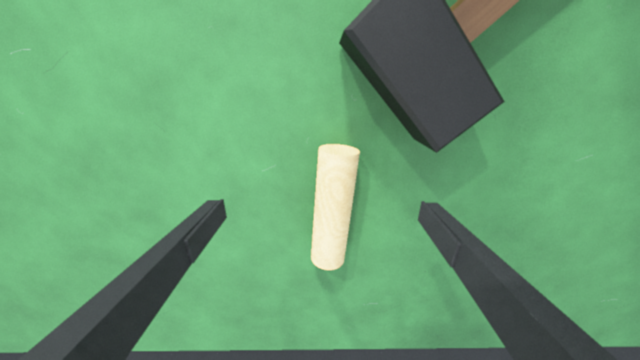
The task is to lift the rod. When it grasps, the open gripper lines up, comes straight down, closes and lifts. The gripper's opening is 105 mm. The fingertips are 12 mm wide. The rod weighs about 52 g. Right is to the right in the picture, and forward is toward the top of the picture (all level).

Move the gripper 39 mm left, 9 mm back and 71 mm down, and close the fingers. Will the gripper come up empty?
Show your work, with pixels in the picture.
Open fingertips: (215, 175) and (338, 176)
Their height above the table: 10 mm
Way in: a finger hits the rod at (340, 180).
Answer: Yes.
